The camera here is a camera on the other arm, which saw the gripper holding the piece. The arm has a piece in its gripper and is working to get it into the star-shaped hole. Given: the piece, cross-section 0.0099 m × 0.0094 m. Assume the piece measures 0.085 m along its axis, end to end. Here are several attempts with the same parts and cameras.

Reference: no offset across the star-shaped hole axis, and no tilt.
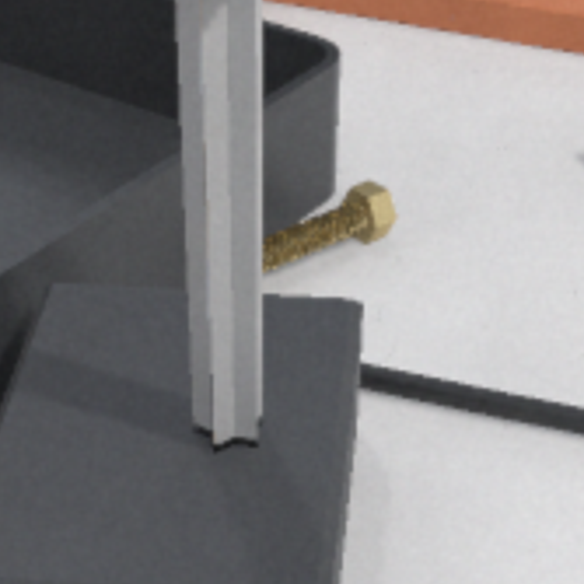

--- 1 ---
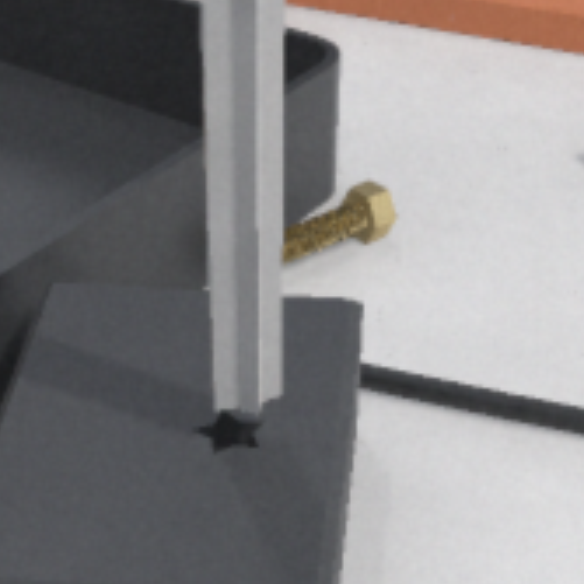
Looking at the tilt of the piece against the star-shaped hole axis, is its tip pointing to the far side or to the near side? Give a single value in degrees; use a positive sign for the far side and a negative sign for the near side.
-2
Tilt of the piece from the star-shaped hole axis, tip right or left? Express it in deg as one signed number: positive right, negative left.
0
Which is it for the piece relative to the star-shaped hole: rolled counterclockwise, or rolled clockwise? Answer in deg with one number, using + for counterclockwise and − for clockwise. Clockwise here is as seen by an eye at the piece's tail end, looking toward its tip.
-25
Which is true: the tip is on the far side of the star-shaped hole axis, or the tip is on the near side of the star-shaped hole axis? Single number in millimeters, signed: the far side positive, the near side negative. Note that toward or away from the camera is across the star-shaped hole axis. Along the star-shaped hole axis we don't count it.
0
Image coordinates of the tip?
[243, 398]

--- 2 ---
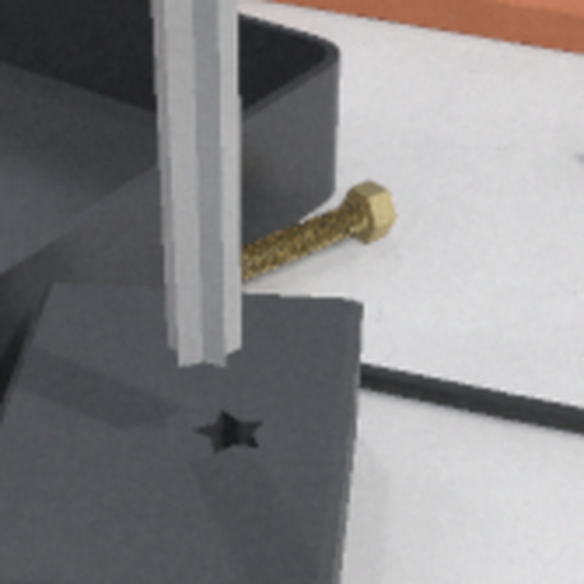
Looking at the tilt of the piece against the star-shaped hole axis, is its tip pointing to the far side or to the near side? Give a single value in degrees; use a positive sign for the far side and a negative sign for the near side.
-5
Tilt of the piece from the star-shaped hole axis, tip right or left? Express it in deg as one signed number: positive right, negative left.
0
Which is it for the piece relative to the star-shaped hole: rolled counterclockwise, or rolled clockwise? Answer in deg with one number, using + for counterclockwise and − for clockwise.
-14
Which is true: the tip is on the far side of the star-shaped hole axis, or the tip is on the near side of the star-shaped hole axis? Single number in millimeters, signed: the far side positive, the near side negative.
0
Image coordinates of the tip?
[204, 353]

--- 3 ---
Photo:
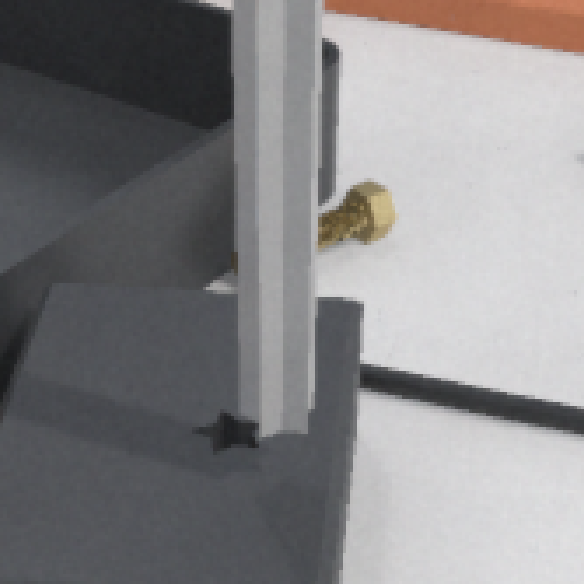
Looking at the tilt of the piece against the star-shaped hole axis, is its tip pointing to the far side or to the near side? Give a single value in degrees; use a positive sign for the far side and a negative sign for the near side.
1
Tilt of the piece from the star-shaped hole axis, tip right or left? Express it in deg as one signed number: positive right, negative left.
0
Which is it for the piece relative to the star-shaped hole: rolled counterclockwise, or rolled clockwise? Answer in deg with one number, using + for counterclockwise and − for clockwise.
-3
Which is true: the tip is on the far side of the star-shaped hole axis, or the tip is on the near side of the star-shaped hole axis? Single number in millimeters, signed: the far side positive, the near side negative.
-9
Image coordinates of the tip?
[278, 419]

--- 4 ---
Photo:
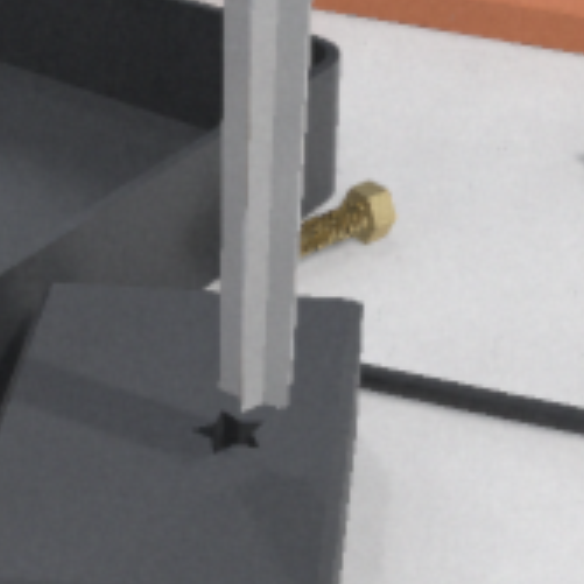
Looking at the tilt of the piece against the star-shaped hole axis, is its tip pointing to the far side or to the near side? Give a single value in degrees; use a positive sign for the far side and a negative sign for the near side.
-1
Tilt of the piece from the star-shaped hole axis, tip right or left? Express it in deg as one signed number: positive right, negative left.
-2
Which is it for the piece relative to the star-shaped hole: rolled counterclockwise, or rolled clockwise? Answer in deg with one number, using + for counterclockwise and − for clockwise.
0
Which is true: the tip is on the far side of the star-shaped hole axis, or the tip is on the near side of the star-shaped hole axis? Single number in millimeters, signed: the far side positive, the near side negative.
-6
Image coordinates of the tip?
[258, 393]

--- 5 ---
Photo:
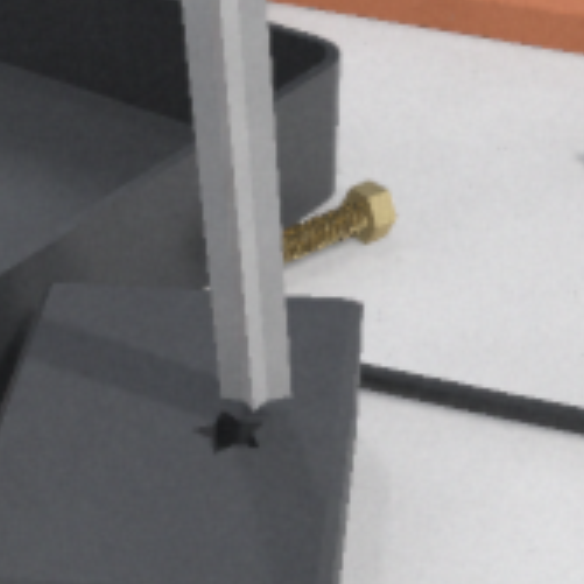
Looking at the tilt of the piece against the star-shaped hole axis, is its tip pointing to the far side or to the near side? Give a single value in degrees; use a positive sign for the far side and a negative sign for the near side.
-4
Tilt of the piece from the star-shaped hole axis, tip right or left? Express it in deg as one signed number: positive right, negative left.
4
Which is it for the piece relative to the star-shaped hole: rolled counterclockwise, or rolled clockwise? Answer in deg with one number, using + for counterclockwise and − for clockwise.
18
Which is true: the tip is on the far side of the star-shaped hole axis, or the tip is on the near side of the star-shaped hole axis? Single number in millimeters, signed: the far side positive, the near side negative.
5
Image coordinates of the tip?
[257, 393]

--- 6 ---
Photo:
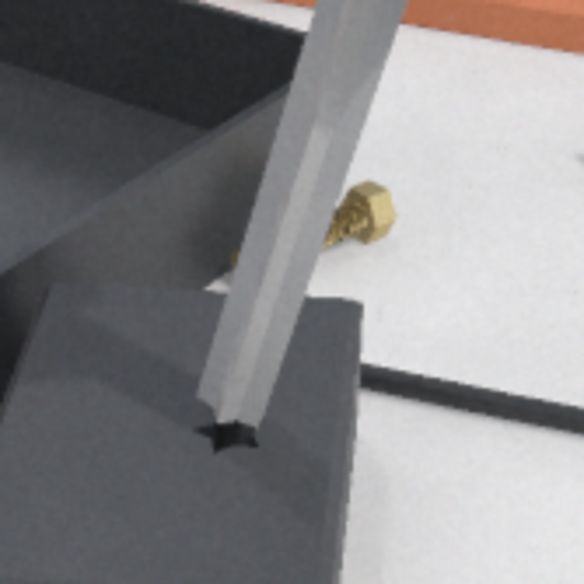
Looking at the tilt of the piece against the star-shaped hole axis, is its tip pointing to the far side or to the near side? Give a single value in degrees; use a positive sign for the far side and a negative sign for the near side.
2
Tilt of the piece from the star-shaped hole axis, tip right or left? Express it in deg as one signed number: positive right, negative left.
-17
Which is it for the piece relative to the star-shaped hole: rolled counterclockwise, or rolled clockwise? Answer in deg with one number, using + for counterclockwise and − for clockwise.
1
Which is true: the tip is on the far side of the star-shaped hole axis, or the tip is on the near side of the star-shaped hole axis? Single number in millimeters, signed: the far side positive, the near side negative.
3
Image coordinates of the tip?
[231, 408]

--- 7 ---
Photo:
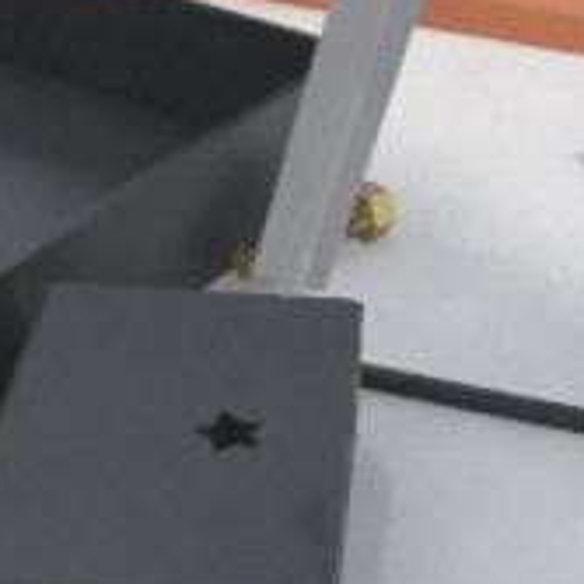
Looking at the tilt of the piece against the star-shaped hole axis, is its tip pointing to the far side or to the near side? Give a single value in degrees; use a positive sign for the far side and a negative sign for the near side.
3
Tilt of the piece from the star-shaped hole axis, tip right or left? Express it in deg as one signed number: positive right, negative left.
-15
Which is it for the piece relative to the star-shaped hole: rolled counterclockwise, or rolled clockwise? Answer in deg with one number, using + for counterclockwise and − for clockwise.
26
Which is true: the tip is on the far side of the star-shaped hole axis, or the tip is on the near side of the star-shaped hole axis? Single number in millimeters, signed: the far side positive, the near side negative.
-1
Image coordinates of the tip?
[288, 276]
